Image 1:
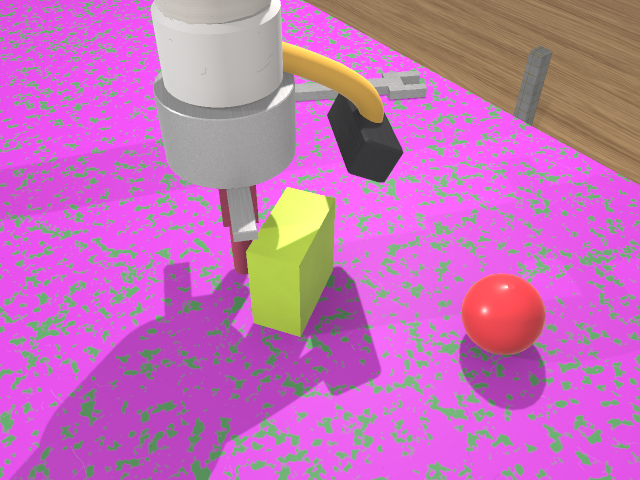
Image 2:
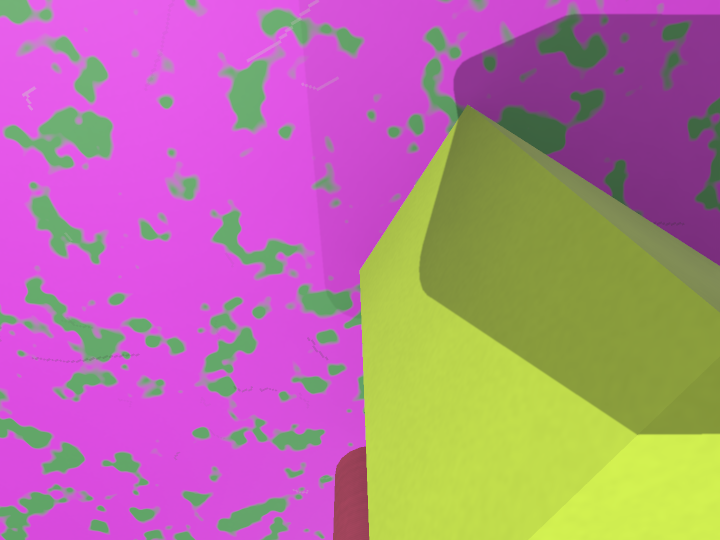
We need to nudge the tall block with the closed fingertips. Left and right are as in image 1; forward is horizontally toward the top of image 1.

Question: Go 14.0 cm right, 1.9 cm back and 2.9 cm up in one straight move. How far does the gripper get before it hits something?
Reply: About 1.3 cm
